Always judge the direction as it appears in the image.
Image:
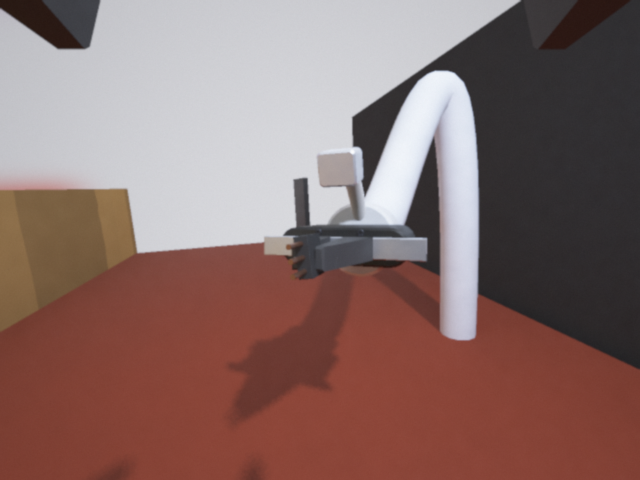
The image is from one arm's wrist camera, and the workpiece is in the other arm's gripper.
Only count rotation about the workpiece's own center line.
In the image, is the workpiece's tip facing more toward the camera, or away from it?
toward

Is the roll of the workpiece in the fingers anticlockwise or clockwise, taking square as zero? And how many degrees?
7.5° anticlockwise
